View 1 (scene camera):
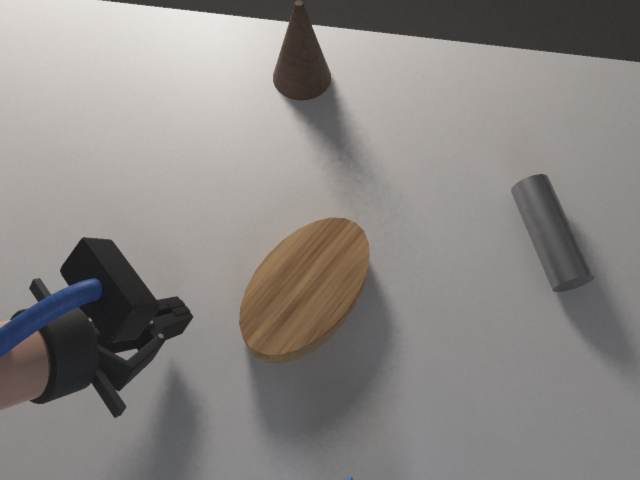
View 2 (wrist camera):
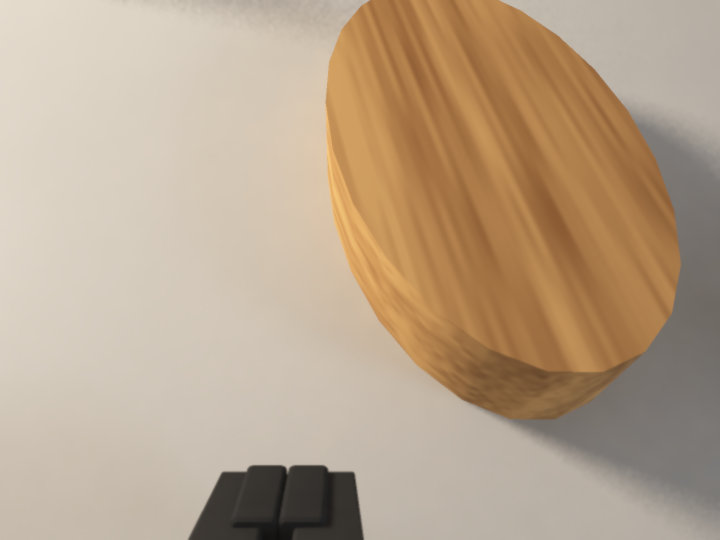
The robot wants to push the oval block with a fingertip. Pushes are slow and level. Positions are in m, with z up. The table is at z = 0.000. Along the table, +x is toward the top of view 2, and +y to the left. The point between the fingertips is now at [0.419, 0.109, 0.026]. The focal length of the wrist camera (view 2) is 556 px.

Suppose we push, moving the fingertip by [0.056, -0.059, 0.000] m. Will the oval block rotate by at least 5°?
Yes.

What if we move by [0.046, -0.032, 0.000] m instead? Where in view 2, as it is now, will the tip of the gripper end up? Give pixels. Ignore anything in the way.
[438, 315]

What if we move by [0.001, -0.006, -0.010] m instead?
[323, 529]
